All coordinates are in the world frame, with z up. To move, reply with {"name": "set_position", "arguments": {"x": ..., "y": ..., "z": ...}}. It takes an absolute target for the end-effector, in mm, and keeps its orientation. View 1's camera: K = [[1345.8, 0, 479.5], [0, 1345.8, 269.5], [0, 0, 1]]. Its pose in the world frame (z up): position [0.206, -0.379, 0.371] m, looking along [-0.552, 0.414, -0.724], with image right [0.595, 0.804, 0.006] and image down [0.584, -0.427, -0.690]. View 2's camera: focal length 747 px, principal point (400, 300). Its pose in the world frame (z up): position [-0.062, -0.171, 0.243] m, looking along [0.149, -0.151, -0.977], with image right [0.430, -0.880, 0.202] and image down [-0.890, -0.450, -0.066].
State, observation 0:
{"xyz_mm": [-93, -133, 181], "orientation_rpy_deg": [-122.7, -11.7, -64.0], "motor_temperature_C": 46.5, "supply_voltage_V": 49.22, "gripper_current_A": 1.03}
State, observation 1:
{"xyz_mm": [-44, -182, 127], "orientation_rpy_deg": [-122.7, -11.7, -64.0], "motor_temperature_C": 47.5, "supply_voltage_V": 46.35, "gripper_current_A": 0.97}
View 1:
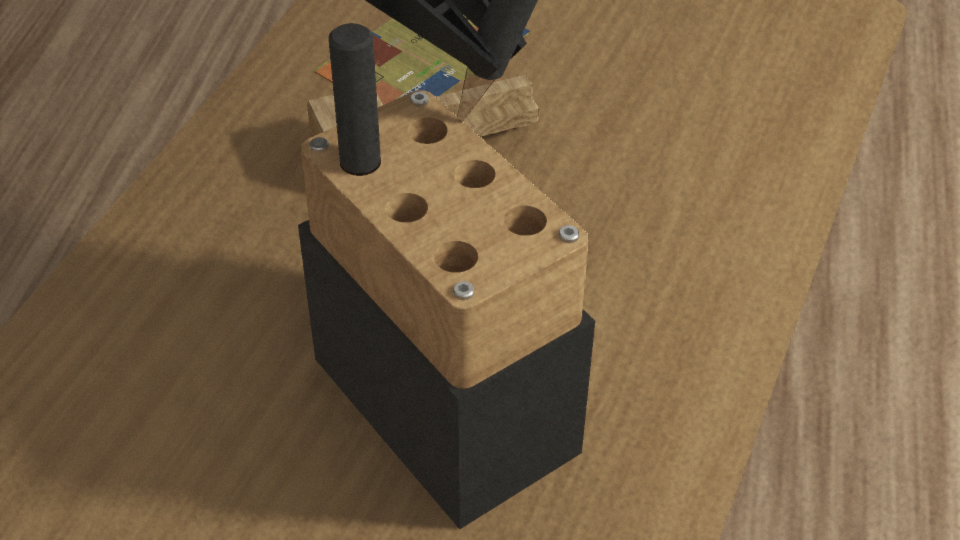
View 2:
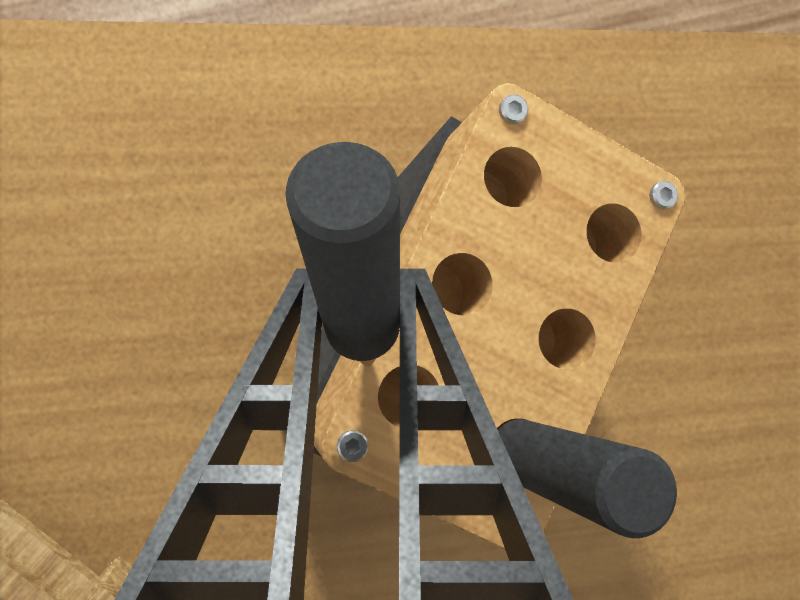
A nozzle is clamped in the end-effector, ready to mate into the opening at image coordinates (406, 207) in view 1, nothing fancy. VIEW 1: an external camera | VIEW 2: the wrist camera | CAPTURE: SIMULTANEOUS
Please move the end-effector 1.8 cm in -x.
{"name": "set_position", "arguments": {"x": -62, "y": -182, "z": 127}}
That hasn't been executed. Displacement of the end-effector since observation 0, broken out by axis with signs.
[49, -49, -54]
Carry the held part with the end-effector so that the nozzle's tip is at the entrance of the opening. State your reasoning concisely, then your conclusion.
Now at [-44, -182, 127]
Move by [22, -35, 0]
x: -44 + 22 = -22
y: -182 - 35 = -217
z: 127 + 0 = 127
=> {"name": "set_position", "arguments": {"x": -22, "y": -217, "z": 127}}
